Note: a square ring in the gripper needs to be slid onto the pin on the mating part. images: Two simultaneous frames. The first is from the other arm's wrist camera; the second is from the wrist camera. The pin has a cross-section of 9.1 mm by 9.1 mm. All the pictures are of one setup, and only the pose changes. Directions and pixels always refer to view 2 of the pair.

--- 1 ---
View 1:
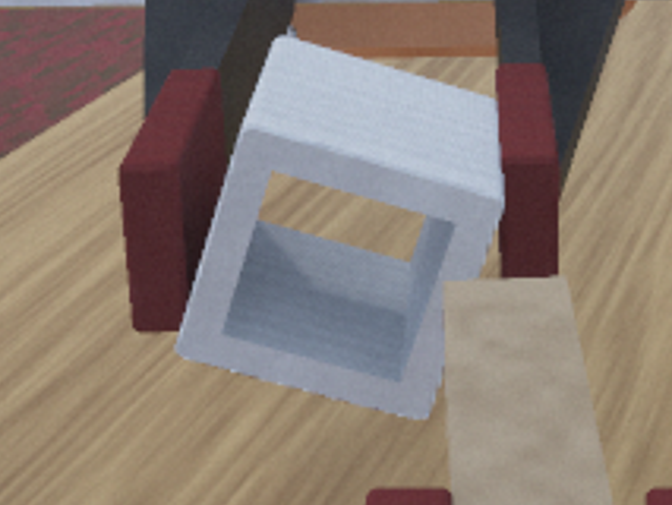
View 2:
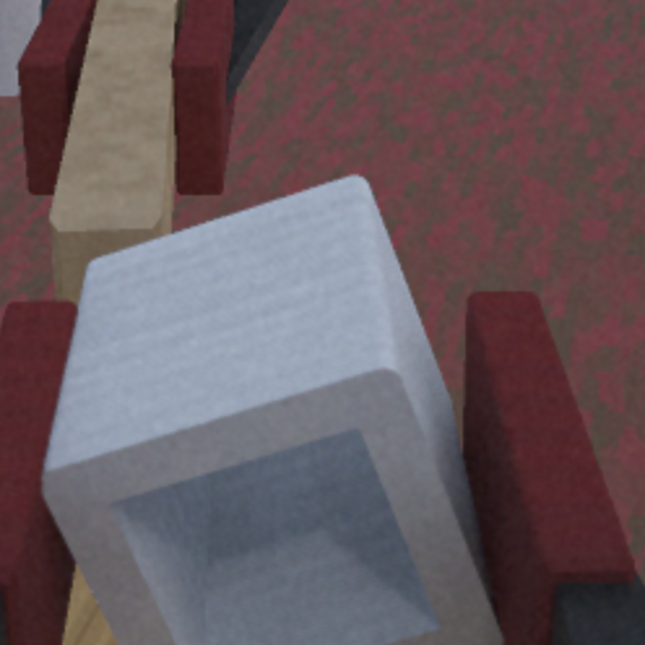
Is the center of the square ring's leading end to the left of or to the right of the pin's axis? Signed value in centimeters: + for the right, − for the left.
1.3

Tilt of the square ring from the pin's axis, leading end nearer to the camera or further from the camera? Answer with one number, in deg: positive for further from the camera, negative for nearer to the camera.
1

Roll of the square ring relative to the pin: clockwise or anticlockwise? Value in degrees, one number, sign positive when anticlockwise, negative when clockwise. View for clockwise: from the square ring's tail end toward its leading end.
19

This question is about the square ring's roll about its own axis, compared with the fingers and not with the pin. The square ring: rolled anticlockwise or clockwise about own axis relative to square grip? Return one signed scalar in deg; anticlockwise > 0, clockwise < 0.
19

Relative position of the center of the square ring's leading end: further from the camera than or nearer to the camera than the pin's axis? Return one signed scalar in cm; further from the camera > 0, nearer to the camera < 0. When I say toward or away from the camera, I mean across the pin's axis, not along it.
-0.1

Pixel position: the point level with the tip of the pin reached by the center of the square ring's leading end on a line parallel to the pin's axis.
[266, 264]

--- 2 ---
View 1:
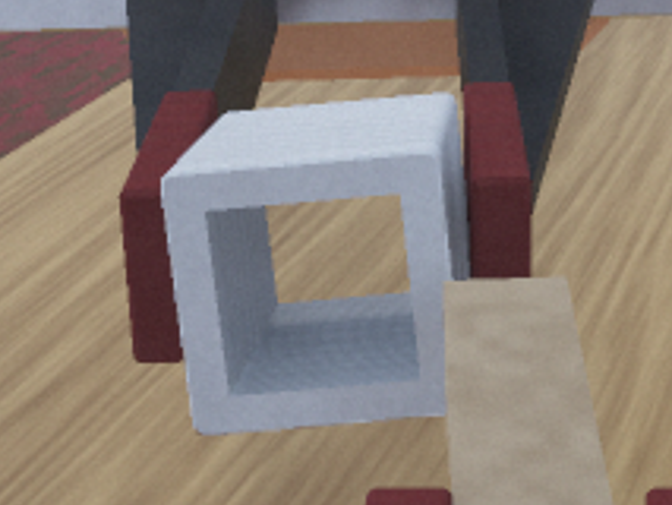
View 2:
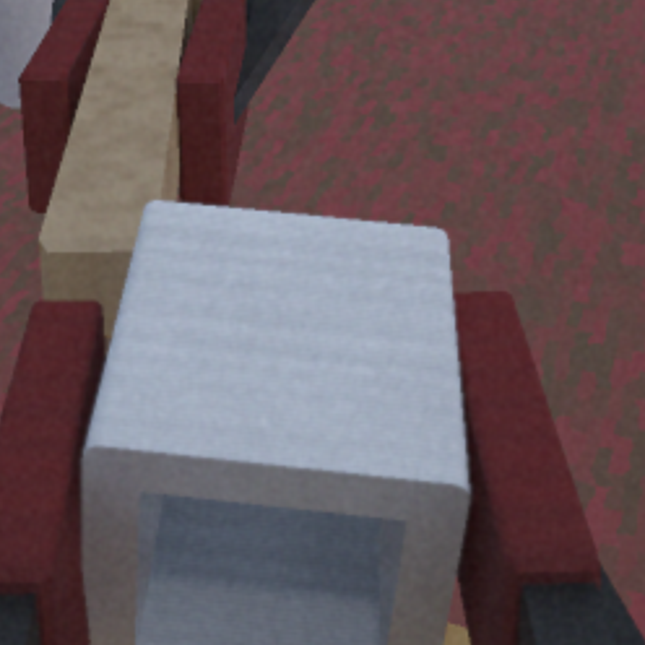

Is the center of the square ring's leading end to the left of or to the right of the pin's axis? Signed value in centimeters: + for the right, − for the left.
1.4

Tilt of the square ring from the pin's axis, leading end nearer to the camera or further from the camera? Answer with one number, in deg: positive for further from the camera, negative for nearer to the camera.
-9

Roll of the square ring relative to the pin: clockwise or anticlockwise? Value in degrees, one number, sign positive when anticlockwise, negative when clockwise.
-5

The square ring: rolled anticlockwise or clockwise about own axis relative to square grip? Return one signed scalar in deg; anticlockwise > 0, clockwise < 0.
-5

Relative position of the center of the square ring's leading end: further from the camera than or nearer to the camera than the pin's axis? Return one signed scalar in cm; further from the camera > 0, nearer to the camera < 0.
-0.2

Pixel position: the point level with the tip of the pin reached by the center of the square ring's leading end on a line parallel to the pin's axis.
[284, 284]

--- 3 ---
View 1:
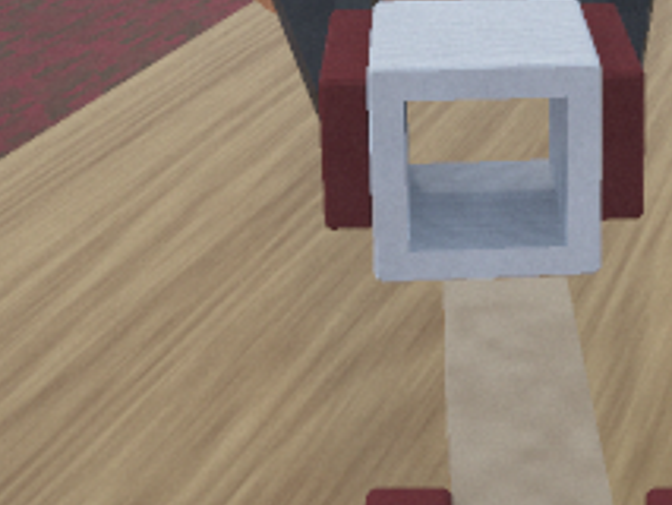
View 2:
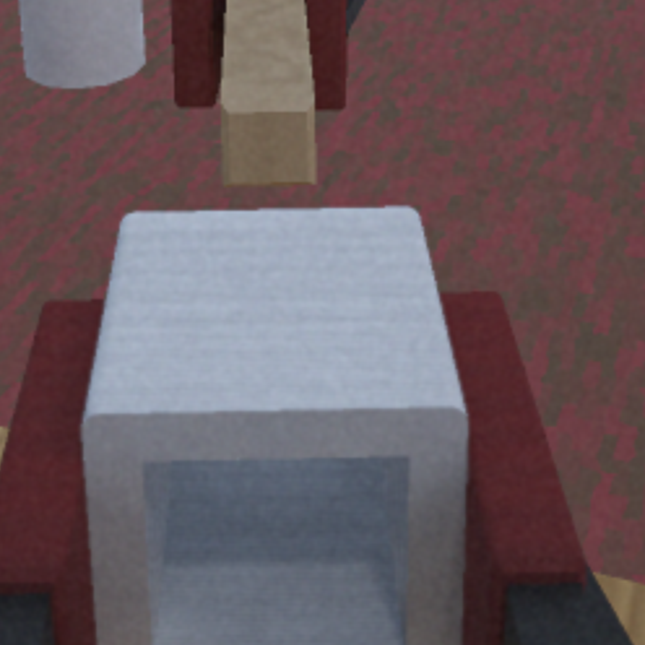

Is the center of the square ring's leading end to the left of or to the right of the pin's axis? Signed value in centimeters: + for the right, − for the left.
0.0

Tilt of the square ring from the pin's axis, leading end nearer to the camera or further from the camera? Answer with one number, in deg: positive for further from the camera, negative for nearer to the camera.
0

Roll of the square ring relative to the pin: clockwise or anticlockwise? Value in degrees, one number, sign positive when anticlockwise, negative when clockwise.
0

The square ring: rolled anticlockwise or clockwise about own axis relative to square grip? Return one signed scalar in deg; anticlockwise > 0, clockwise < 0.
0

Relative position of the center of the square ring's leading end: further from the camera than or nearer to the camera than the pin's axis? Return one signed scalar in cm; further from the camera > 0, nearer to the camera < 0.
0.0

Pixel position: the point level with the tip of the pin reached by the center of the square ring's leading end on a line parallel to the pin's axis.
[268, 147]
